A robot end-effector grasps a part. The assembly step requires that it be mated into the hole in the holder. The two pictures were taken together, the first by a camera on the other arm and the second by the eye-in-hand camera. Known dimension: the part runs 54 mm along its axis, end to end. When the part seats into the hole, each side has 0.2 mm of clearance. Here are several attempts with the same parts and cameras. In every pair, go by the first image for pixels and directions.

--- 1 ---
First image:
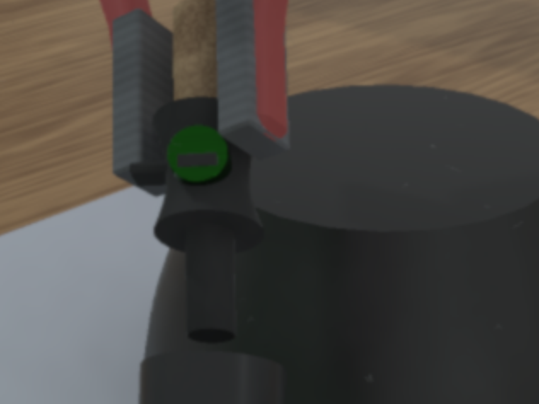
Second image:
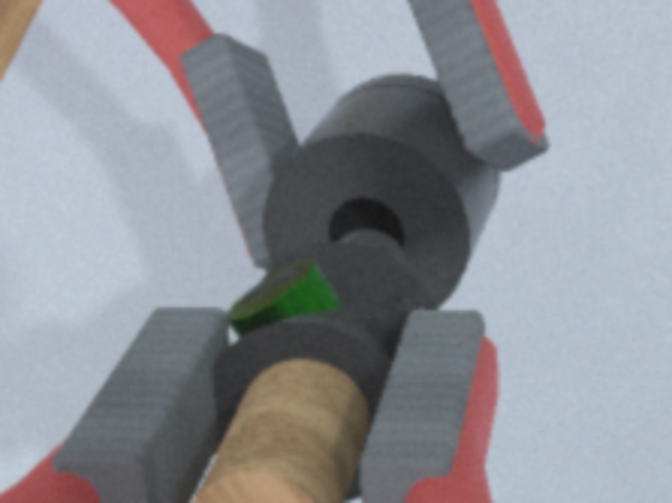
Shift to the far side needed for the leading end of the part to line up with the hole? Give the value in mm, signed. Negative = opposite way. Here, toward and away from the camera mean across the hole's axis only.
-2
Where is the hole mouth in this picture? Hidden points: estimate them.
[213, 369]

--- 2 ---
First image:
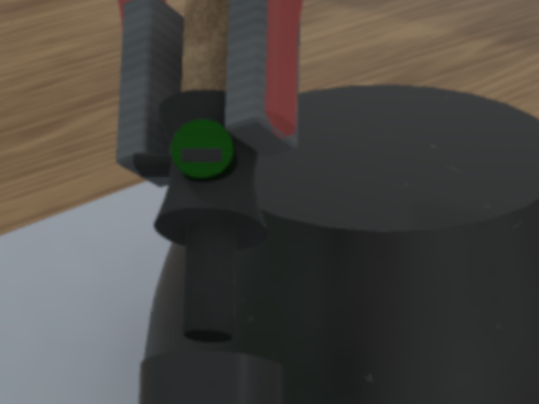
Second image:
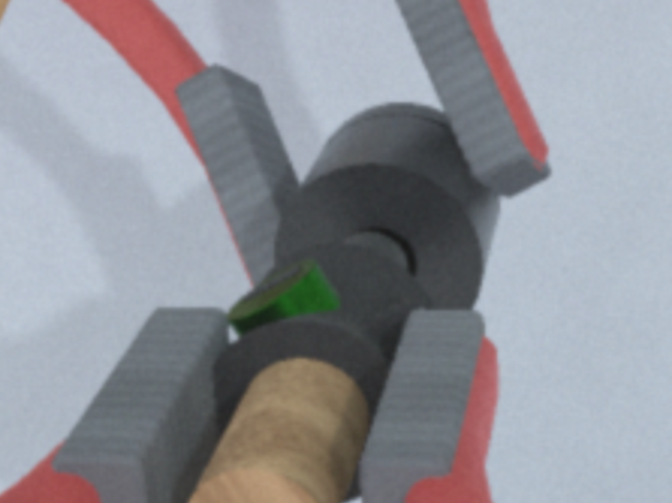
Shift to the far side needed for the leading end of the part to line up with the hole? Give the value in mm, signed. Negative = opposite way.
1
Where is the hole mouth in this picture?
[213, 369]
